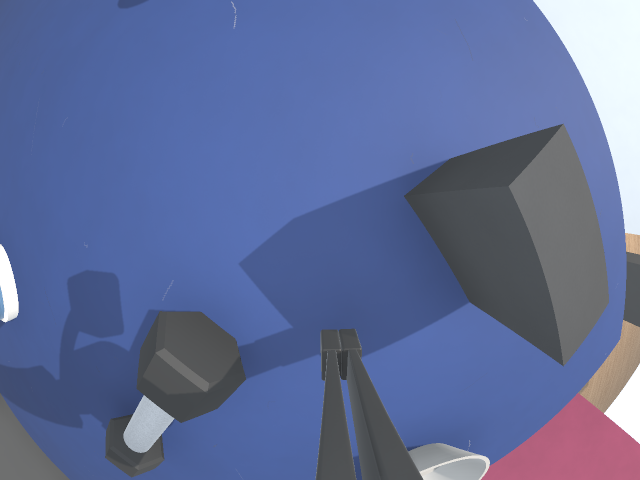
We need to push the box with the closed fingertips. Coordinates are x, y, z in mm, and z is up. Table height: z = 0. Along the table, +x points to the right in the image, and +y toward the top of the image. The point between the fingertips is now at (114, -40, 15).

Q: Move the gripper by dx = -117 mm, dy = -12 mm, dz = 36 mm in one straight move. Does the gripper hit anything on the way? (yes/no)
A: yes

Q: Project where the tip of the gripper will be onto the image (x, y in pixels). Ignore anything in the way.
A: (100, 375)

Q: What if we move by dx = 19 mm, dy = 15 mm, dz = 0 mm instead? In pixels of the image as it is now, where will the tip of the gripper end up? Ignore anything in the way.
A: (379, 314)

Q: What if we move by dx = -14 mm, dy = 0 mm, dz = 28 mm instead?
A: (306, 380)

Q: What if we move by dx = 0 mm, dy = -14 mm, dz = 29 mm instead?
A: (342, 405)

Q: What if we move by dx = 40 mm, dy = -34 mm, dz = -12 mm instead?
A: (400, 376)

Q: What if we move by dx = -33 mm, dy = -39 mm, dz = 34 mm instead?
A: (266, 447)
